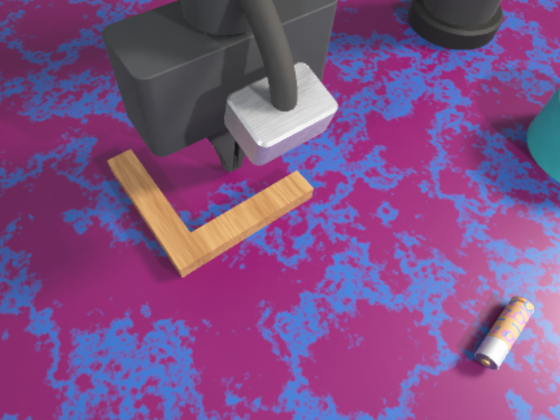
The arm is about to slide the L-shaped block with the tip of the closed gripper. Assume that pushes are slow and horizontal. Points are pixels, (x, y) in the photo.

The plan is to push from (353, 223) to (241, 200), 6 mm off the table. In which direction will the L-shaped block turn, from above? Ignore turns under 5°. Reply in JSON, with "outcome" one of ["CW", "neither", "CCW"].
{"outcome": "CCW"}

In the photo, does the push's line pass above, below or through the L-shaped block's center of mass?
Above it

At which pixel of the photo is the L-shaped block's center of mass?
(200, 211)
